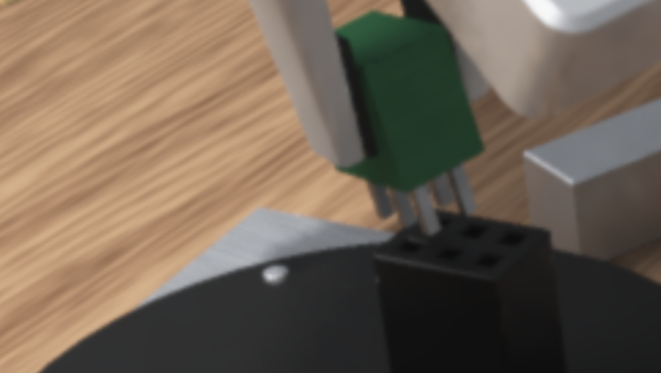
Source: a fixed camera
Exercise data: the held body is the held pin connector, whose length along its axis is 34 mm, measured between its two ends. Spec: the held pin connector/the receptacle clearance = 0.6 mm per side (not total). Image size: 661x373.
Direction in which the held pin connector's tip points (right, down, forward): [0.33, 0.85, 0.42]
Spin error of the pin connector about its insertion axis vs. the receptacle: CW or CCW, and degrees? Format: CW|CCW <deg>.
CW 25
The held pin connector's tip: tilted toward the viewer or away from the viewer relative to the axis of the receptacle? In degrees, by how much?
6 deg toward
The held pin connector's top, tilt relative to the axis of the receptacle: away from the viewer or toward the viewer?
Away
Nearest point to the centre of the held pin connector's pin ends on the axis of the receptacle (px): (458, 218)
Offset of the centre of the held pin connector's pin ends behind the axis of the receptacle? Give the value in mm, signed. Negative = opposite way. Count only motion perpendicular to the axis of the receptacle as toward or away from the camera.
3.6
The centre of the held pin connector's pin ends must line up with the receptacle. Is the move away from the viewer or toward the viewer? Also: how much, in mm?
3.6 mm toward
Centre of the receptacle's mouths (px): (461, 241)
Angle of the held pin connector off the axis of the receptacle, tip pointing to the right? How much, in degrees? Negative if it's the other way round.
10
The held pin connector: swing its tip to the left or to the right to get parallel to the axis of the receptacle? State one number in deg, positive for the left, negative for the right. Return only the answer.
10
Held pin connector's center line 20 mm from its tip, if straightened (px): (413, 112)
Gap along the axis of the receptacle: 4.7 mm
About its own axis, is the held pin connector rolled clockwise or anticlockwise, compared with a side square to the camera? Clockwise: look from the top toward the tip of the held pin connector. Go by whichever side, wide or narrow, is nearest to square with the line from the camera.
Anticlockwise
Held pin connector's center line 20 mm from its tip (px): (393, 112)
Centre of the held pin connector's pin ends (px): (427, 213)
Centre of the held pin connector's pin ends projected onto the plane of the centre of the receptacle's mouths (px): (430, 236)
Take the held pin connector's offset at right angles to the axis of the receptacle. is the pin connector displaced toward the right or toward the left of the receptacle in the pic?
toward the left
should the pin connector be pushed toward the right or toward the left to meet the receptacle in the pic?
toward the right
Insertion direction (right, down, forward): [0.15, 0.83, 0.53]
